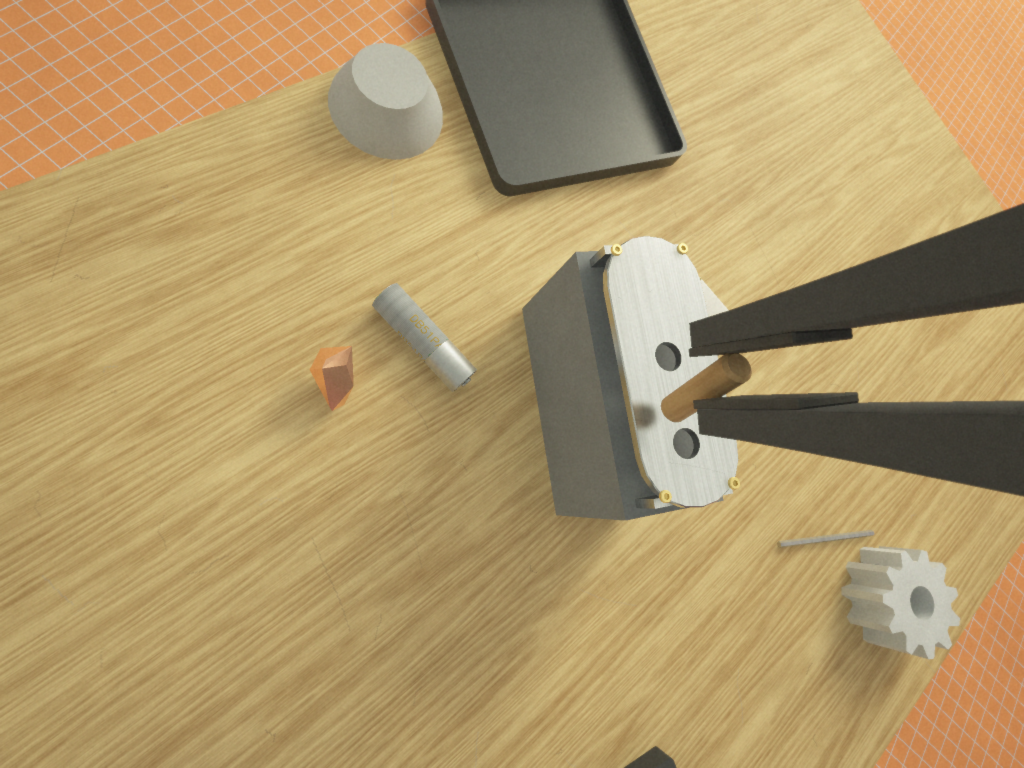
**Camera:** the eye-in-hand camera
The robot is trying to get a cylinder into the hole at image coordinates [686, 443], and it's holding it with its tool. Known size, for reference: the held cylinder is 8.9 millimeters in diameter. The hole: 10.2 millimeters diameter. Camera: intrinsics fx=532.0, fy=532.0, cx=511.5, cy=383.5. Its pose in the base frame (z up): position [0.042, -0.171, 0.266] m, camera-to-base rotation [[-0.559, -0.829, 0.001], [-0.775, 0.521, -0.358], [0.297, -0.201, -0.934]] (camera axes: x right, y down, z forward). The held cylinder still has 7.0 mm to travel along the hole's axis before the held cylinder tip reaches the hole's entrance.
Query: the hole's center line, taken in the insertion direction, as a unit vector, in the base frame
[0.00, 0.00, -1.00]
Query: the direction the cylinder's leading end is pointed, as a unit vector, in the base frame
[-0.18, 0.09, -0.98]
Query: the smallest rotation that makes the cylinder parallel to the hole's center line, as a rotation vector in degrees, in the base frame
[-5, -10, 0]
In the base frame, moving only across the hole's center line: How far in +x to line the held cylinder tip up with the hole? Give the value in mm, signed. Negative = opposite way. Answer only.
-13.1
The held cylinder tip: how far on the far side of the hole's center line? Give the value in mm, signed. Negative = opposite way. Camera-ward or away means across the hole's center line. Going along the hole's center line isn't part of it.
-7.2
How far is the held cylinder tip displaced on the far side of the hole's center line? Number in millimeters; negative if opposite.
-7.2
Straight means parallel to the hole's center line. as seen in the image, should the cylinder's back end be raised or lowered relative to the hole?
it should be lowered.
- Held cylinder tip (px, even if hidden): (671, 410)
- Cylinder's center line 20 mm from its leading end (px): (709, 384)
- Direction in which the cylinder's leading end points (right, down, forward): [-0.26, 0.39, 0.88]
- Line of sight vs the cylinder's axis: 38.2 degrees
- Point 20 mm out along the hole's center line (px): (728, 436)
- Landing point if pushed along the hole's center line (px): (659, 413)
